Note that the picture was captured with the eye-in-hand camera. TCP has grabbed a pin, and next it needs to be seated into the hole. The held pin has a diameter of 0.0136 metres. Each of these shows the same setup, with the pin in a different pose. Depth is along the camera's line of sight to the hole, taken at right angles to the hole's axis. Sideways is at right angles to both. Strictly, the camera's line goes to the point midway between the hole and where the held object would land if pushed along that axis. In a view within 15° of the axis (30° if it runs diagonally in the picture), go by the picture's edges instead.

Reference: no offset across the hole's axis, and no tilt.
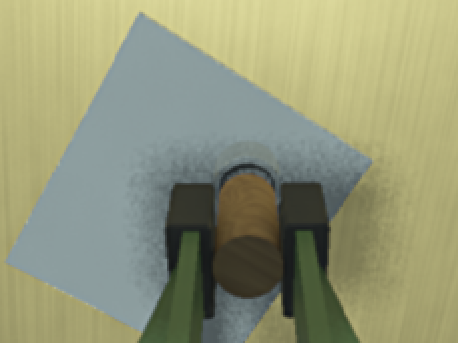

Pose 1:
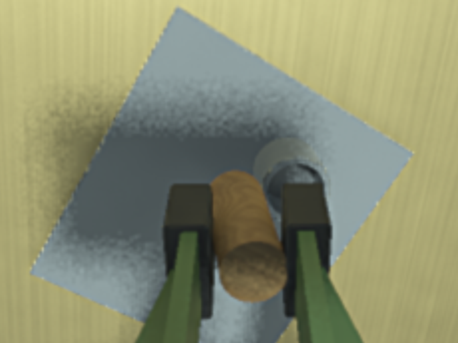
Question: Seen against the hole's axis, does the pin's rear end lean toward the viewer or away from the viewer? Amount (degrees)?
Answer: 0°

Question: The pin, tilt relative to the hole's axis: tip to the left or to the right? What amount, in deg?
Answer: 0°
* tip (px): [234, 197]
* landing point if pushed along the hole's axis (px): [234, 196]
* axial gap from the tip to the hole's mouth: 0.0007 m

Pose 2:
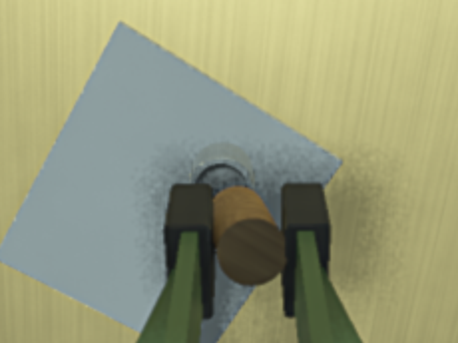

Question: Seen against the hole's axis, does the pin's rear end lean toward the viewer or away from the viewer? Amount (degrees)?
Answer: toward, 10°

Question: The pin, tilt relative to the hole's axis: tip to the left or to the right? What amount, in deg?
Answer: left, 4°
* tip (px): [237, 214]
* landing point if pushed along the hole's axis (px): [238, 187]
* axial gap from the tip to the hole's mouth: 0.0191 m

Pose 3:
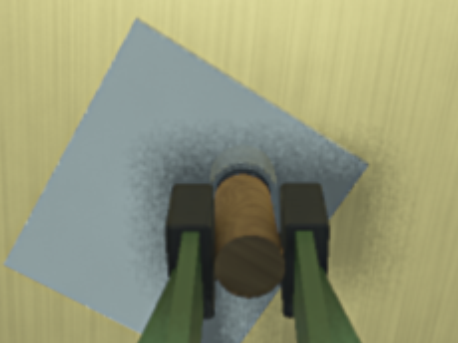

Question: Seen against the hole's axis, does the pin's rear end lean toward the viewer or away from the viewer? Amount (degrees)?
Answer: toward, 1°

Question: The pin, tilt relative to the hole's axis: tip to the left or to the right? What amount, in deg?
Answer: left, 2°
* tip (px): [242, 201]
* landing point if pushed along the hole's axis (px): [242, 188]
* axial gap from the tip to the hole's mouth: 0.0096 m

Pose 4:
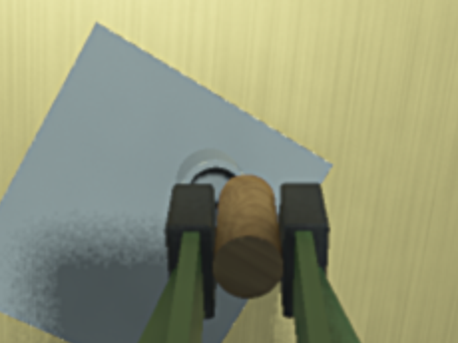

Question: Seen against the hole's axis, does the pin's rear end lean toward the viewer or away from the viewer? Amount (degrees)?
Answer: away, 1°

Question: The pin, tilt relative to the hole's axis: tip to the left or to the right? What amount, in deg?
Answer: right, 10°
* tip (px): [247, 201]
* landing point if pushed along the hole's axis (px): [242, 193]
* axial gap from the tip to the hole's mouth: 0.0074 m

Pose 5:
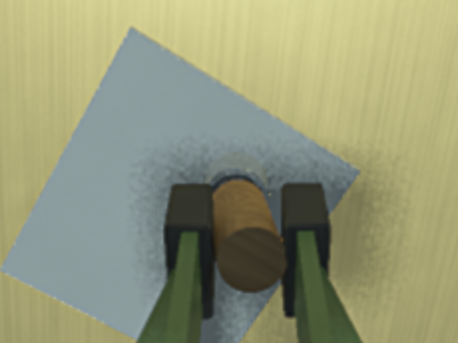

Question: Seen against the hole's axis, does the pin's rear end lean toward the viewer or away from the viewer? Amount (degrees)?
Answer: toward, 5°

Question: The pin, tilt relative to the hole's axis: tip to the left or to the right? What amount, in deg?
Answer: left, 4°
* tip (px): [238, 207]
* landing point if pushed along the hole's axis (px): [238, 191]
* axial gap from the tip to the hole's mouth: 0.0114 m

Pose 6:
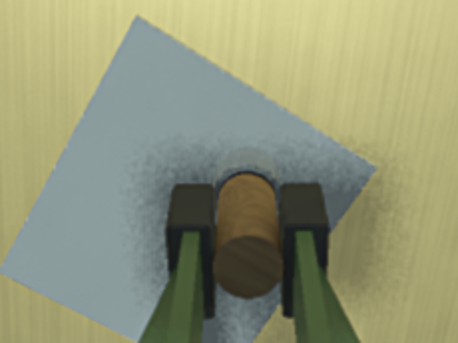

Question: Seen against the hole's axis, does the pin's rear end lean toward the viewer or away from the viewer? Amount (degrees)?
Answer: 0°

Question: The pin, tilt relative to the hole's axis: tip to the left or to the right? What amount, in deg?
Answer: 0°
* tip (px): [246, 201]
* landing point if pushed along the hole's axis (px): [246, 198]
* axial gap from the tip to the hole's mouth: 0.0023 m

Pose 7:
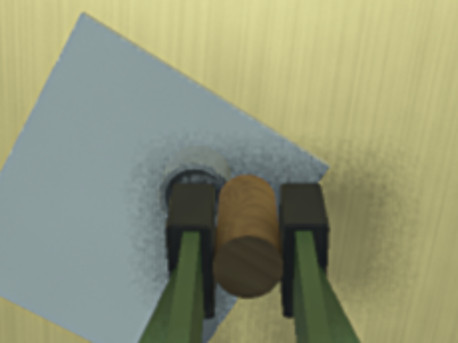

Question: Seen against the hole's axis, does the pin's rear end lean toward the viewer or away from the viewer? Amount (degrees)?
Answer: 0°

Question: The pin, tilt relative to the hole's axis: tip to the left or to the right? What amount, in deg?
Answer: 0°
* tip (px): [247, 201]
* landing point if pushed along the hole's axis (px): [247, 199]
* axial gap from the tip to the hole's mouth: 0.0016 m
